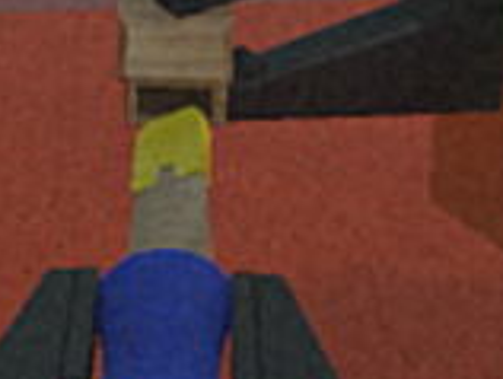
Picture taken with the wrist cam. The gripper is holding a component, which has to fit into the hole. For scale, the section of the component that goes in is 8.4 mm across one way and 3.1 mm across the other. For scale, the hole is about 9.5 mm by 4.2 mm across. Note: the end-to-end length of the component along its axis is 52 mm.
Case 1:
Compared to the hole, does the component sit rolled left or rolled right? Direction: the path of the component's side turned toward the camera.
Left
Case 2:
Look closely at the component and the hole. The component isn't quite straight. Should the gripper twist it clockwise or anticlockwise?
clockwise
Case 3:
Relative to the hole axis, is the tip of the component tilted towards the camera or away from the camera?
Towards
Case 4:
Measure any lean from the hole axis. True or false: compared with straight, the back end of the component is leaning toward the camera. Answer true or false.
false
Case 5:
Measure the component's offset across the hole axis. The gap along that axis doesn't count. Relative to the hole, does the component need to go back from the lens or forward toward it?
Forward toward the lens, 2.3 mm.
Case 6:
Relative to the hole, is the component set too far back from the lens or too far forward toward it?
Too far back from the lens, 2.3 mm.
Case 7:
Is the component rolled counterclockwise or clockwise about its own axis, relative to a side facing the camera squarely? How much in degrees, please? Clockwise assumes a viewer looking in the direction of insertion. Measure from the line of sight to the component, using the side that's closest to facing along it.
Counterclockwise, 27°
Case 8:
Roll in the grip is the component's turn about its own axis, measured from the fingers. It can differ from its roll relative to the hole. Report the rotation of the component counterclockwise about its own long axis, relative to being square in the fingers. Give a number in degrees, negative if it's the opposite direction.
24
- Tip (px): [174, 120]
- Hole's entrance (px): [174, 102]
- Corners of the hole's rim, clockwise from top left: [136, 86], [213, 87], [213, 118], [136, 117]
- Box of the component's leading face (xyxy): [150, 106, 198, 135]
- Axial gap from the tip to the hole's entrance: 0.3 mm
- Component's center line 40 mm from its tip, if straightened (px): [174, 345]
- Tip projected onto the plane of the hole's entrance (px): [174, 119]
